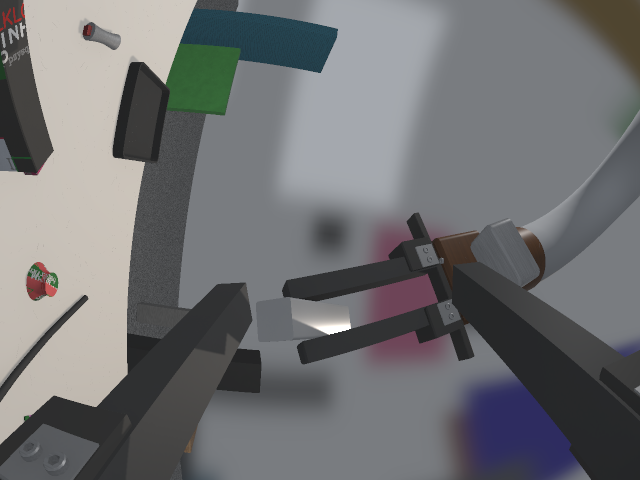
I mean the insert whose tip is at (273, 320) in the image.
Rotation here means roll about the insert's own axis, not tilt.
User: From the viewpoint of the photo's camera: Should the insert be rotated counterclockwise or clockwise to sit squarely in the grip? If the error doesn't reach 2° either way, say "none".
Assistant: counterclockwise
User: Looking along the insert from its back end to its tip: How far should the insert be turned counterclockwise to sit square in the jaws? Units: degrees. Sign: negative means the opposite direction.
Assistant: -11
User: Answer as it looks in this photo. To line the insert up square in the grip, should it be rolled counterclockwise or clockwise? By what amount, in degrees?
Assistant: 11° counterclockwise
